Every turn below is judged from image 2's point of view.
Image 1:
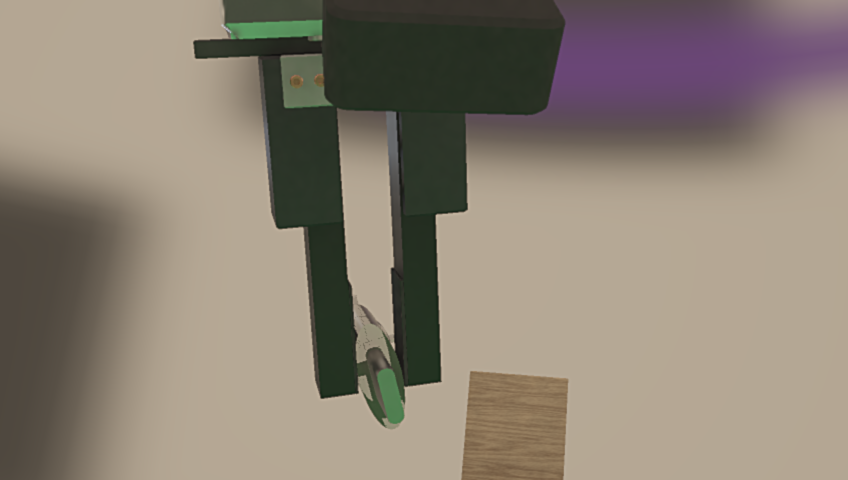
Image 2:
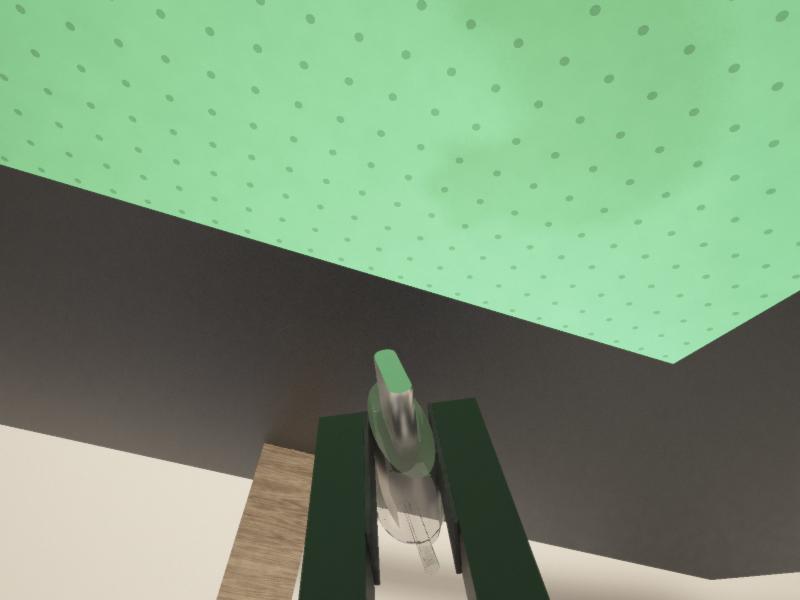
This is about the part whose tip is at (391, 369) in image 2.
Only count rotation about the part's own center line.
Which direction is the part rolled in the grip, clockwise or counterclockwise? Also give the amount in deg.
counterclockwise, 10.5°
